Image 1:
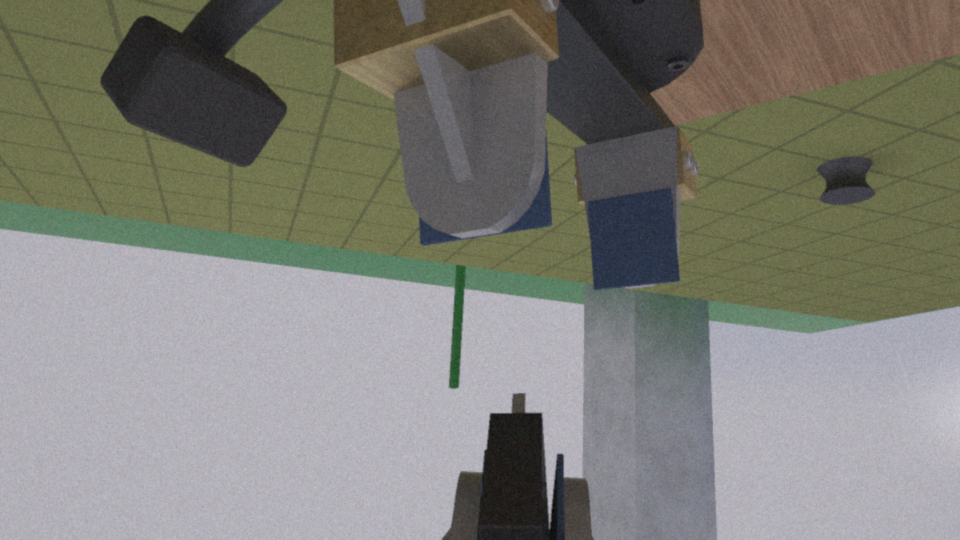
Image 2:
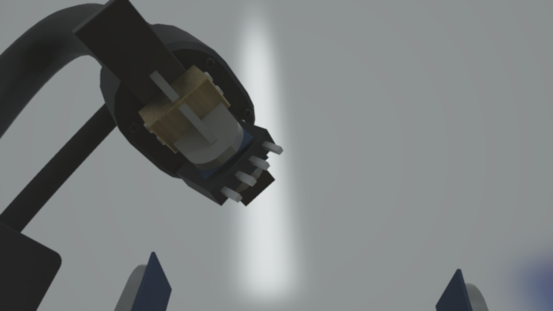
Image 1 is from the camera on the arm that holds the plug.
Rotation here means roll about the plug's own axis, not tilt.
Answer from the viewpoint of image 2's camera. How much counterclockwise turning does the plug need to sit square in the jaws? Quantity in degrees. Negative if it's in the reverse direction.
+5
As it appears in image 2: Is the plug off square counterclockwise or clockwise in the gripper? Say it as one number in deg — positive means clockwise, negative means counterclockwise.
+5
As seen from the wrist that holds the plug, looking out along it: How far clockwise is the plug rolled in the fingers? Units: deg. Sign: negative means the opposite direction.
-5
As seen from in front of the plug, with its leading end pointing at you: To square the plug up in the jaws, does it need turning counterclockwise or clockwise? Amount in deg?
5° counterclockwise
